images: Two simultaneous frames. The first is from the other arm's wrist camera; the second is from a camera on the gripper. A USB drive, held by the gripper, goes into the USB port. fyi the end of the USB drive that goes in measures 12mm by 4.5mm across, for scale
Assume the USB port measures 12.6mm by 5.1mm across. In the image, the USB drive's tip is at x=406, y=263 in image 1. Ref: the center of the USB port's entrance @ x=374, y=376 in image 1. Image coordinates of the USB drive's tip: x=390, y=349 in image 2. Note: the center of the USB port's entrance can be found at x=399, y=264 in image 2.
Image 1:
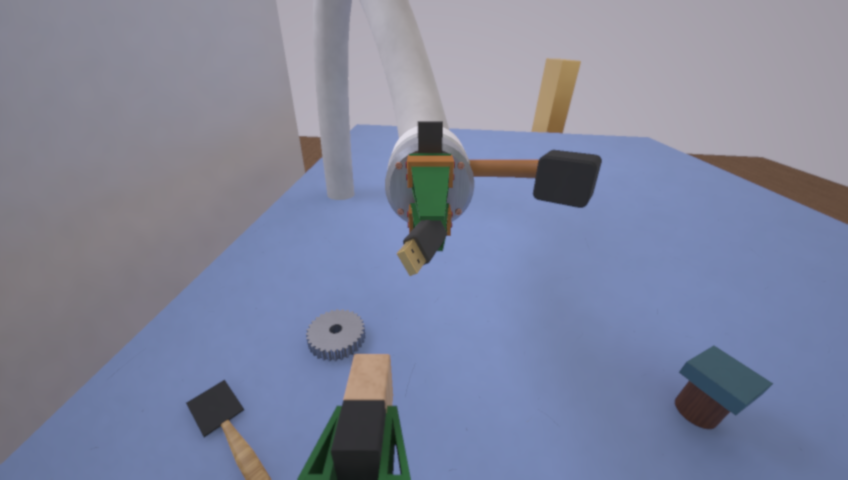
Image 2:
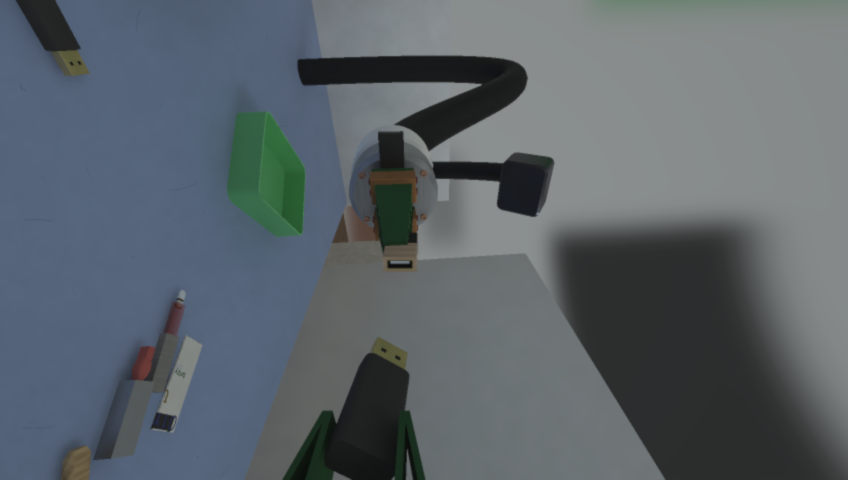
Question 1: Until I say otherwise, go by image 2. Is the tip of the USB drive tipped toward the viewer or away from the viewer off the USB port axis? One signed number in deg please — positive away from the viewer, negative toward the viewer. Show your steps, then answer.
If it were straight, the USB drive would be seen about 51° from end-on
It's seen about 34° from end-on
Its rear end leans 51 - 34 = 17° toward the viewer, so its tip points away from the viewer
So: 17

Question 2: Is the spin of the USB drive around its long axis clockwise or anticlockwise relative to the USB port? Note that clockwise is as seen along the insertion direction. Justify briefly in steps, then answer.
Across its tip, its midline runs from x=375, y=340 to x=405, y=357
Matched to the USB port, that would run from x=372, y=348 to x=407, y=349
So it's rolled about 30° clockwise
So: Clockwise

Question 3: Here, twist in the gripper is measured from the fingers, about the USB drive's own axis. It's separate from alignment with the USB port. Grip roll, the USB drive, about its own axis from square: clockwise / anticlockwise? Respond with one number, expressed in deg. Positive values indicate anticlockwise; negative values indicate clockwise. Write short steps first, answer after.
Across its tip, its midline runs from x=375, y=340 to x=405, y=357
Square in the fingers, that would run from x=372, y=348 to x=407, y=349
So it's rolled about 31° clockwise
So: -31

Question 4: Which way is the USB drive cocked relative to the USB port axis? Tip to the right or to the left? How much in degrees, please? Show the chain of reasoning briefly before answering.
Tip at x=390, y=349
30 mm back along its center line: x=372, y=415
If it were straight, that would be at x=380, y=440
The difference has a component of 9.9 px to the left
At about 3.82 px/mm, that's 9.9 / 3.82 = 2.6 mm
Its rear end leans asin(2.6 / 30) = 5° that way, so its tip points to the right
So: 5 deg right

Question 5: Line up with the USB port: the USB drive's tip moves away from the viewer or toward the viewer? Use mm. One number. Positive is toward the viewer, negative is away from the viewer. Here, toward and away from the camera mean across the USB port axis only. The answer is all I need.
-6.0
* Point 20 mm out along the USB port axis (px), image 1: x=382, y=325
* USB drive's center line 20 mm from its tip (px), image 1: x=421, y=244
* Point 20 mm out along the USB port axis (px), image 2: x=397, y=290
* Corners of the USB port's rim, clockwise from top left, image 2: x=387, y=260, x=412, y=260, x=412, y=268, x=387, y=268
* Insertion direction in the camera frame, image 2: [0.00, -0.55, 0.84]
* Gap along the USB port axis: 57.4 mm
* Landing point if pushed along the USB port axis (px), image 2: x=400, y=254
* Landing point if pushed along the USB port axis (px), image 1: x=396, y=375

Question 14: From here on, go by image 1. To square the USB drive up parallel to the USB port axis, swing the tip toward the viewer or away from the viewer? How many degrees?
0 deg

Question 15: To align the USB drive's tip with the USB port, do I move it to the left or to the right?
Left

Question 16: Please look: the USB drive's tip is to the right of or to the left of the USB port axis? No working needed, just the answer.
Right
